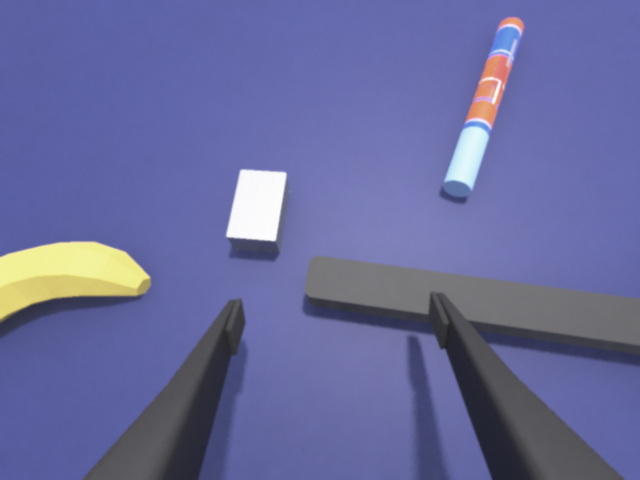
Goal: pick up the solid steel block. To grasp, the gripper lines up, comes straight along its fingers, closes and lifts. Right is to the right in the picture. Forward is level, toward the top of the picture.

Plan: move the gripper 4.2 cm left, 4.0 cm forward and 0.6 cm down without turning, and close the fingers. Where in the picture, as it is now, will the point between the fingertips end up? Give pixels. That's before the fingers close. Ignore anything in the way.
[251, 233]

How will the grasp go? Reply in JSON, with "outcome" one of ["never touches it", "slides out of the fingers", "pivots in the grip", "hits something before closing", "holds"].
{"outcome": "never touches it"}
